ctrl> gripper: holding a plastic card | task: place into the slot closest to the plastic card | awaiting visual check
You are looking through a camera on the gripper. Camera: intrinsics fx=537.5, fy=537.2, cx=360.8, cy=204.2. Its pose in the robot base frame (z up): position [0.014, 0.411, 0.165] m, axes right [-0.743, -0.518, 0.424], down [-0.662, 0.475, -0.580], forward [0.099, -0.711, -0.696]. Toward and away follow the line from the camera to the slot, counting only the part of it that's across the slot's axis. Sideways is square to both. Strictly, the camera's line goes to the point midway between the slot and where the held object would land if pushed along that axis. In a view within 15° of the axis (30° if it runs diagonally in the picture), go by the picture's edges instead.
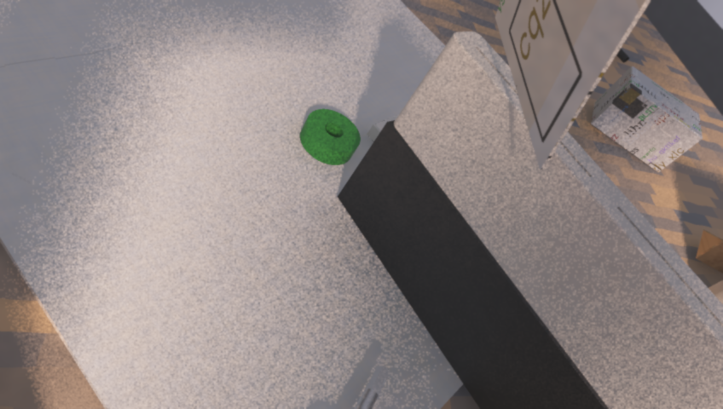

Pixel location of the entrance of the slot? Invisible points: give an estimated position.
(530, 108)

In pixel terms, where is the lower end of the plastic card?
(517, 88)

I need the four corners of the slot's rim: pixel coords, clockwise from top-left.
(476, 49), (479, 48), (589, 173), (587, 174)

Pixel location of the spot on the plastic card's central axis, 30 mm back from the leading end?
(551, 7)

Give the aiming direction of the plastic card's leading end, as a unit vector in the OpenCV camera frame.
[-0.01, 0.44, 0.90]

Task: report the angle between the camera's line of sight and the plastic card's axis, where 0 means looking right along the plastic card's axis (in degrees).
41°

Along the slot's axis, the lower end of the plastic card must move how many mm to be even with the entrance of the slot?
6.0 mm

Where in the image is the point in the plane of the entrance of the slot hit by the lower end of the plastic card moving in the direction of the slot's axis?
(504, 103)

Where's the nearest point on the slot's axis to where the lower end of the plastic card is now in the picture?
(543, 93)

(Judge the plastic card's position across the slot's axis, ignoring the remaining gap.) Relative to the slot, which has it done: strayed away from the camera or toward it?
toward

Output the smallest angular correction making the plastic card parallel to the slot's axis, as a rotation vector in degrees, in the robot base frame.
[26, -11, 0]

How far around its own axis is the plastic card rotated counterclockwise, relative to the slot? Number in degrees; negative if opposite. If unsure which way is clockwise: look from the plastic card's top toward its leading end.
-27

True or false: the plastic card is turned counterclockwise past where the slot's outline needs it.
False

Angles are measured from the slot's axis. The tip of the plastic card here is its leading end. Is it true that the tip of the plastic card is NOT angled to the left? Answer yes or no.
yes

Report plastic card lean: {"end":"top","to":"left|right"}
{"end":"top","to":"left"}

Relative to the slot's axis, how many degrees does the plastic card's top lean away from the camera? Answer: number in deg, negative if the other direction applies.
-26

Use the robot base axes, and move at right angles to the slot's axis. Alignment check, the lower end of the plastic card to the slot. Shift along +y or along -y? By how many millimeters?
-y, 8.4 mm

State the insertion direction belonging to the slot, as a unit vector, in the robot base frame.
[0.00, 0.00, -1.00]

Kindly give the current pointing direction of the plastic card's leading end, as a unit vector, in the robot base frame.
[-0.19, -0.43, -0.88]
